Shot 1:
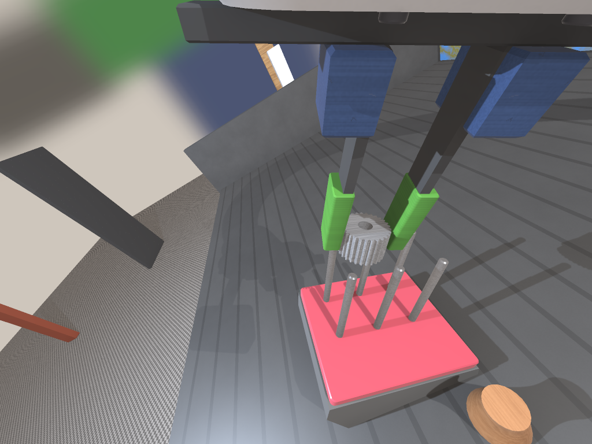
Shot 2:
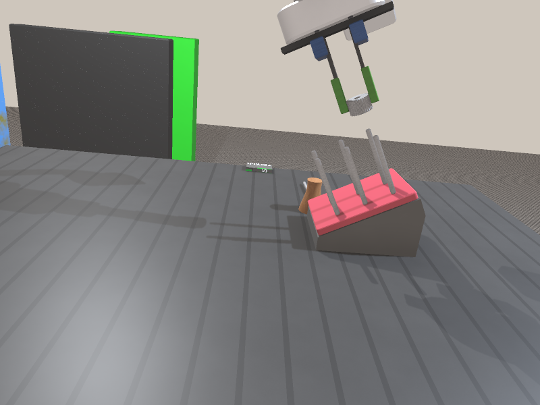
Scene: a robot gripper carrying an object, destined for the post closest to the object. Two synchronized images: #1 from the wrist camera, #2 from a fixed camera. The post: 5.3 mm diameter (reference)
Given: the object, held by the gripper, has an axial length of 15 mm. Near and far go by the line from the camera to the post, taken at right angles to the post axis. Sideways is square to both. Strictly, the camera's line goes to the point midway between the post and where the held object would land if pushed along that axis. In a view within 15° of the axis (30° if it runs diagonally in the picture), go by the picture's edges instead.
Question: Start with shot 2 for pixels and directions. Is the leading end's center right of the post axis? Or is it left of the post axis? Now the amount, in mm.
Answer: left, 0.4 mm
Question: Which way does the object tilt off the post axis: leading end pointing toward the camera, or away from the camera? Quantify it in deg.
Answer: 0°
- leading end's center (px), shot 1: [359, 249]
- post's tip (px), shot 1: [353, 275]
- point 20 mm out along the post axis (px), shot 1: [359, 249]
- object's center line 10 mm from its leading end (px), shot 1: [363, 233]
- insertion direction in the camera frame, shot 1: [-0.01, 0.82, 0.57]
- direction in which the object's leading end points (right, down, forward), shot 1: [0.00, 0.82, 0.57]
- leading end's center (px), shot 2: [361, 111]
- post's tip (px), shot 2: [367, 129]
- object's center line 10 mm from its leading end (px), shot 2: [358, 102]
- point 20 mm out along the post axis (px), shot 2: [362, 111]
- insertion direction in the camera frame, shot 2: [0.38, 0.86, 0.35]
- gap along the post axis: 20.1 mm
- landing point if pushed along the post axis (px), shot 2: [367, 129]
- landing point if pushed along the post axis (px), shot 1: [353, 275]
